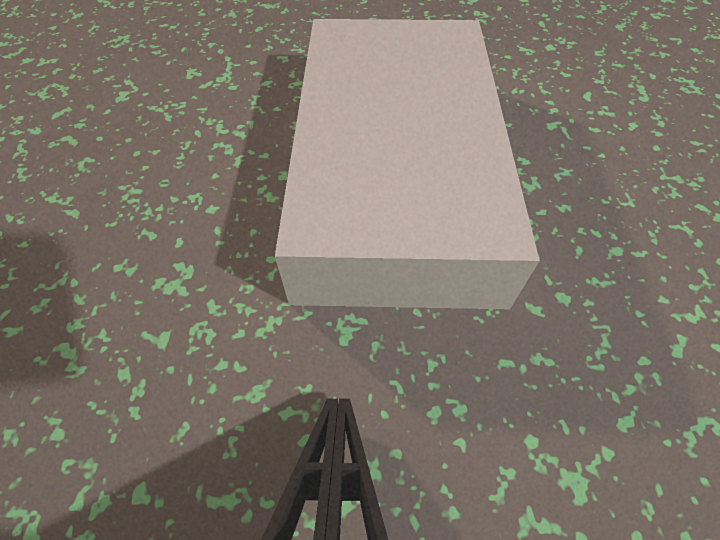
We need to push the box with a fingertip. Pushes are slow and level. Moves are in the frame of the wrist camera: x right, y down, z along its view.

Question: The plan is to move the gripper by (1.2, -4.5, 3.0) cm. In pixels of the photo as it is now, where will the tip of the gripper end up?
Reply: (385, 224)

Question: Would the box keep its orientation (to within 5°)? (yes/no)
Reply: yes
